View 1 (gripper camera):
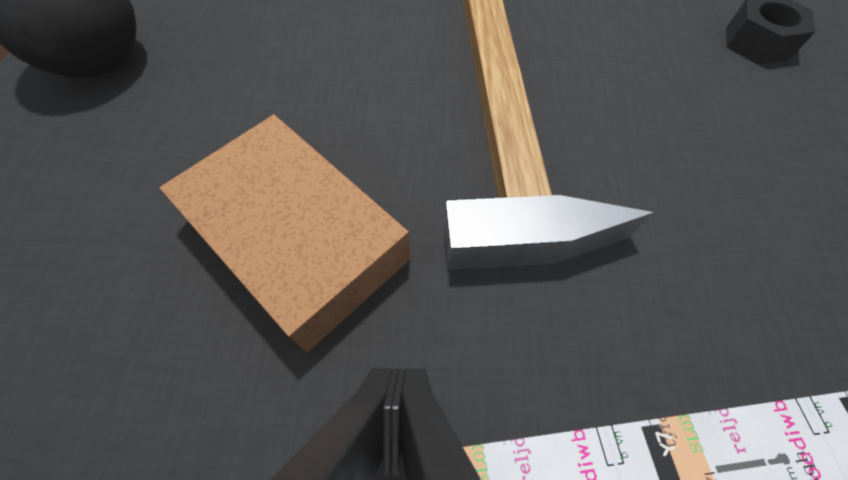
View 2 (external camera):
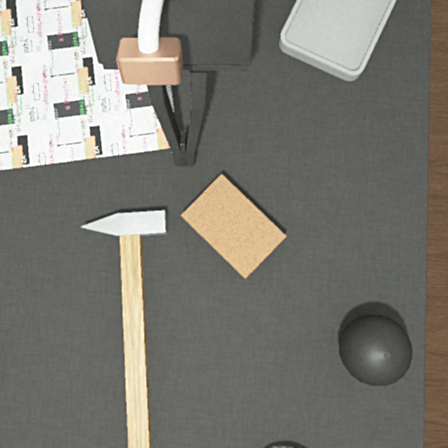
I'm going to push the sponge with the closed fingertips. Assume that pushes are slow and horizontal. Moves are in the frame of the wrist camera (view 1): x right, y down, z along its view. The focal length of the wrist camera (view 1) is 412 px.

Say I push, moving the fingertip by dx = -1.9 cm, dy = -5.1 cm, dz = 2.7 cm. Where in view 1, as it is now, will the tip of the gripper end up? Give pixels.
(358, 257)

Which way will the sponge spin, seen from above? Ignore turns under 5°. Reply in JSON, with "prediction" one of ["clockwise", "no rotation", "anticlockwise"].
{"prediction": "anticlockwise"}
